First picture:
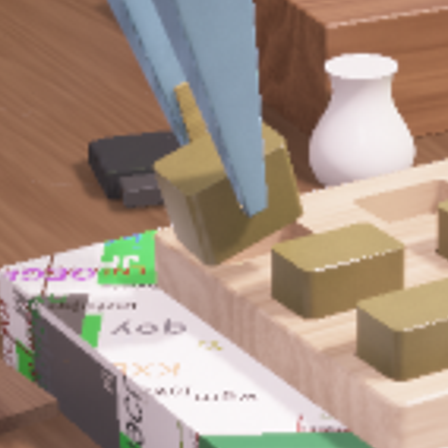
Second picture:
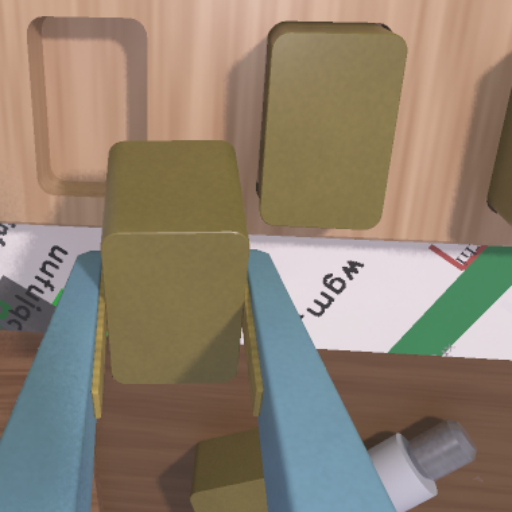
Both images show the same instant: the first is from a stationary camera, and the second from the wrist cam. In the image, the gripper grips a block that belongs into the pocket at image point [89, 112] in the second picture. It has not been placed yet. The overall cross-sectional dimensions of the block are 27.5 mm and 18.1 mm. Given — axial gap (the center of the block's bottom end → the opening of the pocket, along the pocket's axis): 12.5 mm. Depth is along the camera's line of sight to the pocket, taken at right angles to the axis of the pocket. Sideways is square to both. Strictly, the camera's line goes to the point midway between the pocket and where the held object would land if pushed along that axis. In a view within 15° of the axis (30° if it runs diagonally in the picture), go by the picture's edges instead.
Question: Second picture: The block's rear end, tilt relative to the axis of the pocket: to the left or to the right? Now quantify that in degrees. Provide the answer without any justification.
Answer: 14 degrees right
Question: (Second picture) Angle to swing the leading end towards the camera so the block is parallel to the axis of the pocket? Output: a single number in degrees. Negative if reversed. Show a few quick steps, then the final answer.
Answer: Leading end at (171,220)
20 mm back along its center line: (174,309)
If it were straight, that would be at (156,270)
The difference has a component of 27.5 px further from the camera
At about 6.99 px/mm, that's 27.5 / 6.99 = 3.9 mm
Its rear end leans asin(3.9 / 20) = 11° that way, so its leading end points nearer to the camera
Final answer: -11
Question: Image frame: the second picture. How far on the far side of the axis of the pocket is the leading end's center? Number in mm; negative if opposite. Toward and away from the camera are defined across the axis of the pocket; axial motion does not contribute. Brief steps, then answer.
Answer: The second picture: leading end at (171,220), pocket at (89,112)
The first picture: leading end at (239,225), pocket at (258,240)
Let g be the gap along the axis, d the offset away from the second picture's camera, and s the offset to the right in the second picture
s ≈ 19.6 mm
In the second picture it looks 1.5 mm out along the axis: 0.27 g + 0.92 d - 0.29 s = 1.5
In the first picture it looks 3.7 mm out along the axis: 0.92 g + 0.01 d - 0.4 s = 3.7
Solving: g = 12.5 mm, d = 4.1 mm
Final answer: 4.1
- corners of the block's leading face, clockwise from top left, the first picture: (172,236), (267,182), (308,214), (210,270)
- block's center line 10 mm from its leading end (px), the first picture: (230,192)
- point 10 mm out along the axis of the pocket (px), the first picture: (257,202)
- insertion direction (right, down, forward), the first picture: [0.01, 0.87, 0.49]
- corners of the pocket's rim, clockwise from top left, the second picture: (25,15), (147,18), (147,199), (38,194)
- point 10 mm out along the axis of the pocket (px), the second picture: (76,124)
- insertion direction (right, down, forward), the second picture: [0.10, -0.45, 0.88]
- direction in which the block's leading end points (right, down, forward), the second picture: [-0.01, -0.70, 0.71]
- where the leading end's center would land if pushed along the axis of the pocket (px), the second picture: (179,196)
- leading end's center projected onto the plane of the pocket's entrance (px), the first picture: (241,273)
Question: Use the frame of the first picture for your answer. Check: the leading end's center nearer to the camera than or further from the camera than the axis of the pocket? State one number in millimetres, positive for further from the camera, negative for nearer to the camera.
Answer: -19.5
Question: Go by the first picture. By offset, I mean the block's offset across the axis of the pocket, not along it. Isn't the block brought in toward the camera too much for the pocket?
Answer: Yes
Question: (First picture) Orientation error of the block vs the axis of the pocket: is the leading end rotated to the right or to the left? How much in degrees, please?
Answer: 12 degrees right
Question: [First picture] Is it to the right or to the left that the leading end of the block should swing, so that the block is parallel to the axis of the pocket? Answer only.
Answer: left
